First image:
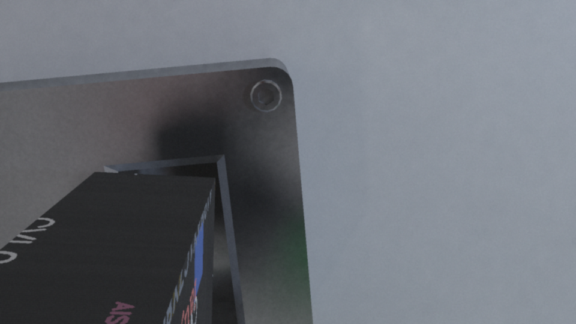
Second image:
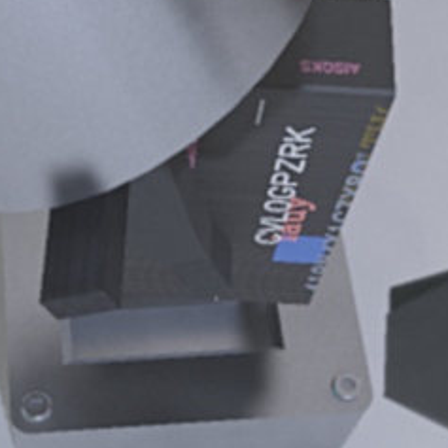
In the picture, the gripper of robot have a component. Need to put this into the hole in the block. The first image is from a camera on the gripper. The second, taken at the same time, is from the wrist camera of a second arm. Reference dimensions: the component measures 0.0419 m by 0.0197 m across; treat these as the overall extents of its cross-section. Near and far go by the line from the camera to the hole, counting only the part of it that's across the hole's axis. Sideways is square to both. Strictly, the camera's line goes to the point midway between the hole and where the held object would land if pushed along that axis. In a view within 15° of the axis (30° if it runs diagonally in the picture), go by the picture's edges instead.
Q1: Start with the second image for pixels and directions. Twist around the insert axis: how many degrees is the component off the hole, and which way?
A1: 9°, clockwise
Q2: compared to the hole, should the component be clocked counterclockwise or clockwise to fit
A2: counterclockwise
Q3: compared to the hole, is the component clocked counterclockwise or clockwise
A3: clockwise
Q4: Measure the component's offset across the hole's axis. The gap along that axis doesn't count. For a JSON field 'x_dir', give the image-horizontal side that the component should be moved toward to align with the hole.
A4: left
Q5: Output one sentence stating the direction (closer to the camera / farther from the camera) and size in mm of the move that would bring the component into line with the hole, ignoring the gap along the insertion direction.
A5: Move it 1.4 mm closer to the camera.
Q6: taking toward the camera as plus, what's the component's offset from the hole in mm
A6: -1.4 mm
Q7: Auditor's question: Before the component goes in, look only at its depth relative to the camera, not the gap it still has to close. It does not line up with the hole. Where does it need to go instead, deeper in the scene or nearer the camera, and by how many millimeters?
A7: Nearer the camera, 1.4 mm
